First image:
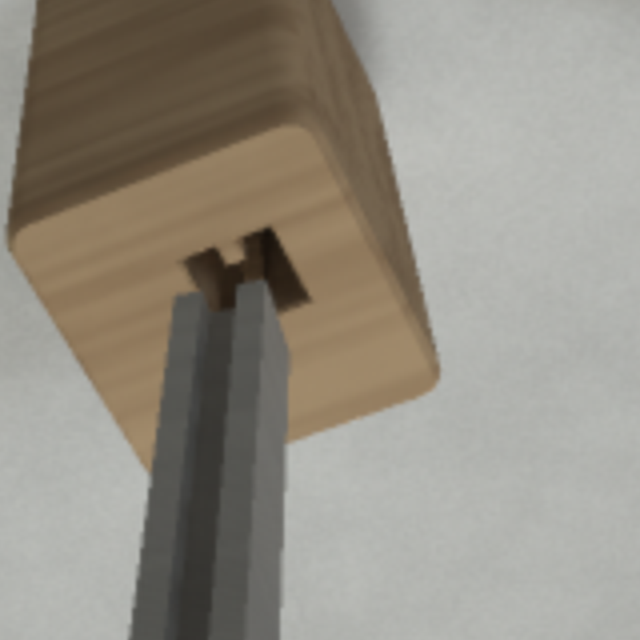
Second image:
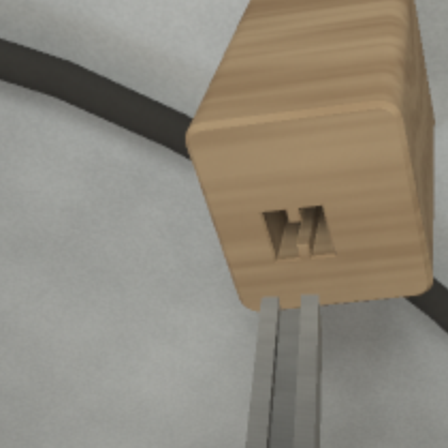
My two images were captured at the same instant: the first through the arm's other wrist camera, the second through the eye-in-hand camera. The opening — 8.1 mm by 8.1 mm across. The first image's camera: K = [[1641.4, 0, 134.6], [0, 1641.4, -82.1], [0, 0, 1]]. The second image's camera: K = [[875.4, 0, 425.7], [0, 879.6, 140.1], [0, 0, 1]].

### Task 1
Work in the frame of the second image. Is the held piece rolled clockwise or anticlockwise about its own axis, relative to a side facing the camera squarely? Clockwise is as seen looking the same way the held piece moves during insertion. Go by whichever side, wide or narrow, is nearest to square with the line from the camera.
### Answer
Anticlockwise

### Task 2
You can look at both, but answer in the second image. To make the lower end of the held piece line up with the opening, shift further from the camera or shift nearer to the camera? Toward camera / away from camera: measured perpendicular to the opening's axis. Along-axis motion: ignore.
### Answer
Nearer

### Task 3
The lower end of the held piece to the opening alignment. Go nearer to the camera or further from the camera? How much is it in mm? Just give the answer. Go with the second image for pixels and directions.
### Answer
Nearer, 4.5 mm

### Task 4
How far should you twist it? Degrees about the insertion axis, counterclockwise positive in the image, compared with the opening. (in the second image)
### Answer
+8.5

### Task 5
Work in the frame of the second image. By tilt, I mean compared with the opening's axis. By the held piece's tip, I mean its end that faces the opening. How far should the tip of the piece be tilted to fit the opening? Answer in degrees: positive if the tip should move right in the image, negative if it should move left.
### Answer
+5.7°
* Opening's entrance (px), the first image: (245, 280)
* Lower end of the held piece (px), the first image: (232, 321)
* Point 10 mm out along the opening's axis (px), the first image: (252, 362)
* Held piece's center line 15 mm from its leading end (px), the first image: (220, 468)
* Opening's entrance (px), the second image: (298, 234)
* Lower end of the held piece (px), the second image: (292, 315)
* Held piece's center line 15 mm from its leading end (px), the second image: (286, 409)
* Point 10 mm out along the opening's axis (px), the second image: (287, 284)
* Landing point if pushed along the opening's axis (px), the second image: (303, 262)
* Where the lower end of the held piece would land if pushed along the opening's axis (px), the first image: (226, 237)

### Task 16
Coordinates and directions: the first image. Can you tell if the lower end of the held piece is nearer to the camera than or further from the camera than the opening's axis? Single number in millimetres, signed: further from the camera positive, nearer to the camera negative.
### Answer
-4.5

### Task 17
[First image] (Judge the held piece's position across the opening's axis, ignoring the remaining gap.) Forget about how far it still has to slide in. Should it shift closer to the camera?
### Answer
No
